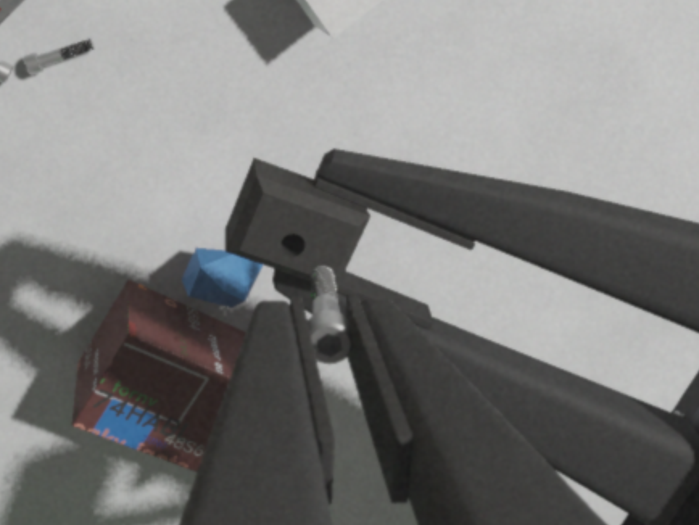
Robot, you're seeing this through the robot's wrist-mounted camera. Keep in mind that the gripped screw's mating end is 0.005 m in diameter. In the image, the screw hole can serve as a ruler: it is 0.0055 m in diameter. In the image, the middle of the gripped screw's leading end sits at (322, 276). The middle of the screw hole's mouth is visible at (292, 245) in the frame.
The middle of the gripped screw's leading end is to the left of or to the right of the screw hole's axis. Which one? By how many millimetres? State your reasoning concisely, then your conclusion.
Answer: Tip at (322, 276), screw hole at (292, 245)
Gap along the axis ≈ 16.3 mm
Pushed straight in, it lands at (312, 244)
Its miss has a component of 18.8 px to the right
Scale that way ≈ 4.59 px/mm
Offset = 18.8 / 4.59 = 4.1 mm
=> right, 4.1 mm
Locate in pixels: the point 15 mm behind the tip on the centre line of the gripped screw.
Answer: (325, 312)
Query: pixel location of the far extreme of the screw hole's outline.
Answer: (295, 256)
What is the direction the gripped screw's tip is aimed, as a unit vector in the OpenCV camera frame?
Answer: [0.07, -0.30, 0.95]
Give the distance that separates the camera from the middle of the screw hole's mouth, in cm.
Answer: 16.2 cm
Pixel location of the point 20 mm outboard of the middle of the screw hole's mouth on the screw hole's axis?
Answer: (302, 286)
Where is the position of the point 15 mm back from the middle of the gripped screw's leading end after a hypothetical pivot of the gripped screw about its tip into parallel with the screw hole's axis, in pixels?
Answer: (333, 313)
